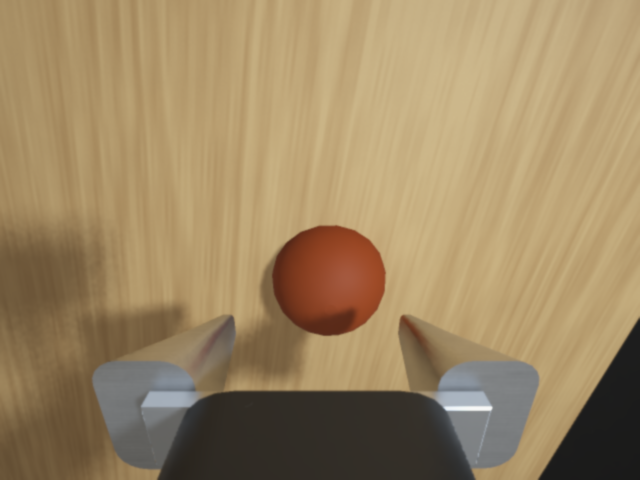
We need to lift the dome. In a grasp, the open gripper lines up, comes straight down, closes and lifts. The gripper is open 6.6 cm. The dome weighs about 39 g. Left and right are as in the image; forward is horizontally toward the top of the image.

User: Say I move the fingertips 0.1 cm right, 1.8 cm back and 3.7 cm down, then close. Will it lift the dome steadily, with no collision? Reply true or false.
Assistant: false

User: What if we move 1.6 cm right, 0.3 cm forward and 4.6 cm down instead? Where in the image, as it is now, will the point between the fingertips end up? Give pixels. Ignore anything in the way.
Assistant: (348, 266)

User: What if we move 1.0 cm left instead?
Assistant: (291, 325)
